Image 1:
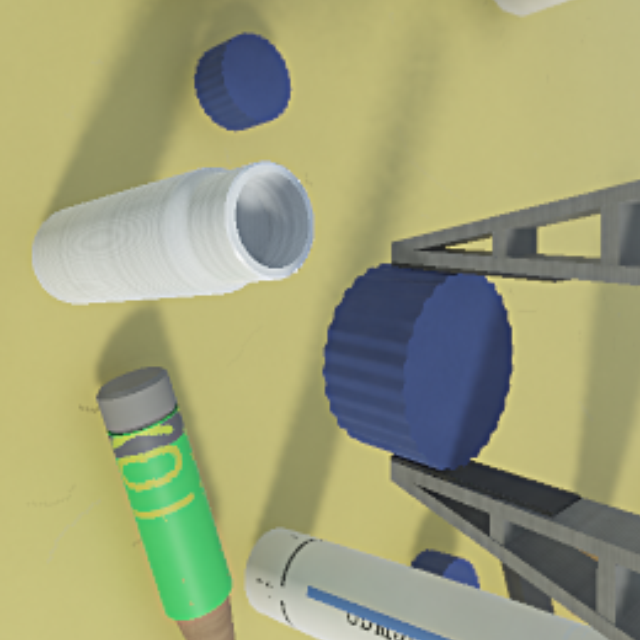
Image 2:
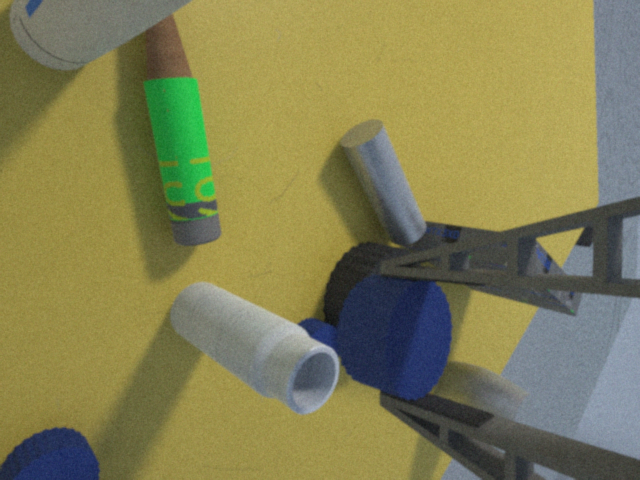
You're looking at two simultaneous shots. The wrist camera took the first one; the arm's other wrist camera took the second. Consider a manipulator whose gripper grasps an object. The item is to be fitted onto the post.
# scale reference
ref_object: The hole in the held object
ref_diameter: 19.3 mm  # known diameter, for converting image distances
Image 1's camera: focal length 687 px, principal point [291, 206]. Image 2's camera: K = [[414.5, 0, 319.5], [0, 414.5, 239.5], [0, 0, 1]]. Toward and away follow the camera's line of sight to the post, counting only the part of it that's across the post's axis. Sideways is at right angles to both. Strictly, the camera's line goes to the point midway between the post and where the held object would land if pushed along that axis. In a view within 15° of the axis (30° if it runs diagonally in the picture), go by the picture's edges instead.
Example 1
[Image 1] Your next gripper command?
Swing the object's tail end 8° toward the top of the picture, pivoting on its leading end. Shift the object 20.3 mm toward the top of the picture and 1.9 mm toward the viewer. Then guide it straight on.
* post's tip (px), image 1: [273, 219]
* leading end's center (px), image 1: [384, 352]
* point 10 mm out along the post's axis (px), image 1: [319, 211]
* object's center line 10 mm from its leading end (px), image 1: [447, 365]
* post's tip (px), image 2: [315, 380]
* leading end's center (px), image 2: [374, 328]
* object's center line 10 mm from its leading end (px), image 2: [412, 336]
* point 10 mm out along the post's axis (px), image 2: [342, 396]
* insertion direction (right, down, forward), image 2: [-0.68, -0.16, 0.72]
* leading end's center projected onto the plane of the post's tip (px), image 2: [319, 306]
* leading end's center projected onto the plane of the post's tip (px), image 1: [292, 350]
